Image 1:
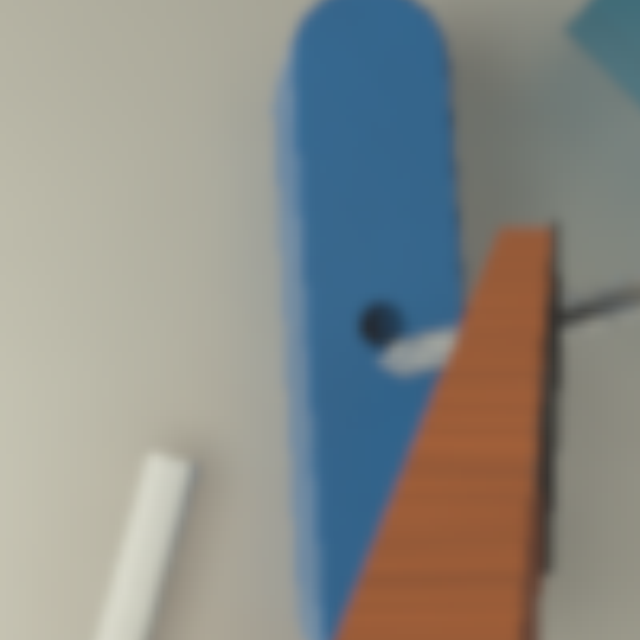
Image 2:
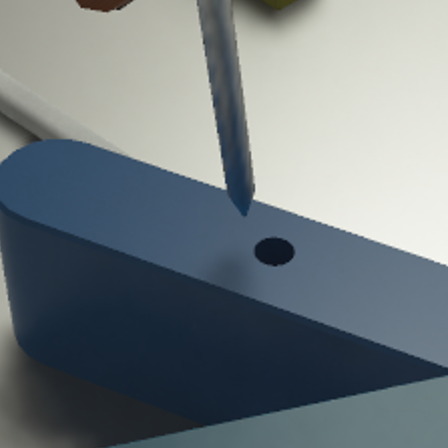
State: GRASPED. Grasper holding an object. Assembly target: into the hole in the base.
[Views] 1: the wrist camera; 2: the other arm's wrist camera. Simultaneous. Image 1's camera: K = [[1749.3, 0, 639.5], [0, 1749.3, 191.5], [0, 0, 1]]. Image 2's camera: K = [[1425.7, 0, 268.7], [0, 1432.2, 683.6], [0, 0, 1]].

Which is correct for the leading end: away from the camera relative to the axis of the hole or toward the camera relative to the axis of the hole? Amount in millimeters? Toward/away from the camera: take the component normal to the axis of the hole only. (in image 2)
2.9 mm away

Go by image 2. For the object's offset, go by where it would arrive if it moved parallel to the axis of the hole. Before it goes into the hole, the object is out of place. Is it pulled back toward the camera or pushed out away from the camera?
Pushed out

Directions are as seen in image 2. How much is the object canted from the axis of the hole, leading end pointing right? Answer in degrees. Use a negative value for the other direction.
5

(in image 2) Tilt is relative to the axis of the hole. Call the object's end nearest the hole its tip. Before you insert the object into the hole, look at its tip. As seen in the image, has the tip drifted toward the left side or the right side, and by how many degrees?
The right side, 5 degrees

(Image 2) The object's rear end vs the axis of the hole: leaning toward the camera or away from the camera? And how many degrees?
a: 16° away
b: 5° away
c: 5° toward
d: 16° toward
d

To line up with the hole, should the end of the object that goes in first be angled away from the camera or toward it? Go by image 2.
toward
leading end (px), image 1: [384, 364]
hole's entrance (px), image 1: [382, 325]
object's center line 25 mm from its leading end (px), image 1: [471, 340]
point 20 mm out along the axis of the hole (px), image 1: [404, 309]
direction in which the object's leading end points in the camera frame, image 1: [-0.54, 0.20, 0.82]
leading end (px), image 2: [244, 215]
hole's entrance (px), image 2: [274, 251]
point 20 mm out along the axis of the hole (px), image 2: [278, 142]
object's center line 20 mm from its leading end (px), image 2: [232, 131]
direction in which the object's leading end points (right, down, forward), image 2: [0.07, 0.27, 0.96]
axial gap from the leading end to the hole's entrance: 4.4 mm
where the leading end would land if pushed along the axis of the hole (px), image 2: [244, 237]
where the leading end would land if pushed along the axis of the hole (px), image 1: [379, 367]

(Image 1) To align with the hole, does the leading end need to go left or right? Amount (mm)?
0.2 mm right
